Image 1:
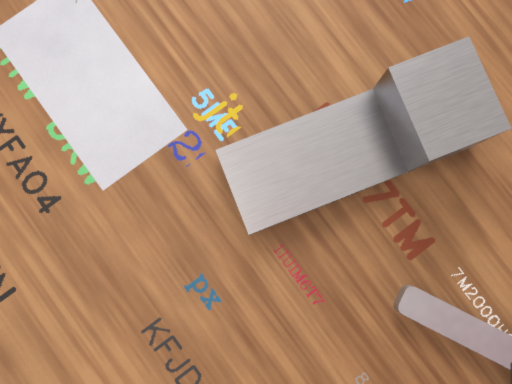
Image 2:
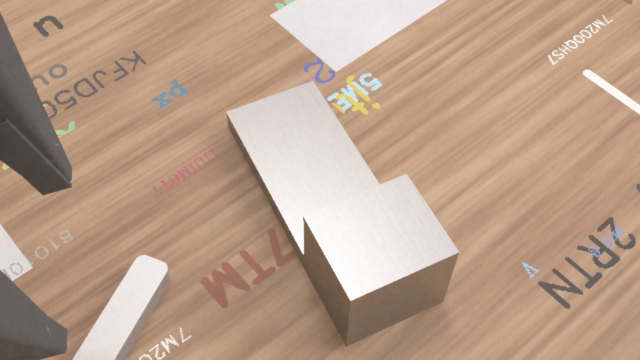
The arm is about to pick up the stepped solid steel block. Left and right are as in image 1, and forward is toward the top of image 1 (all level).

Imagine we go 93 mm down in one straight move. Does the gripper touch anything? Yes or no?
Yes
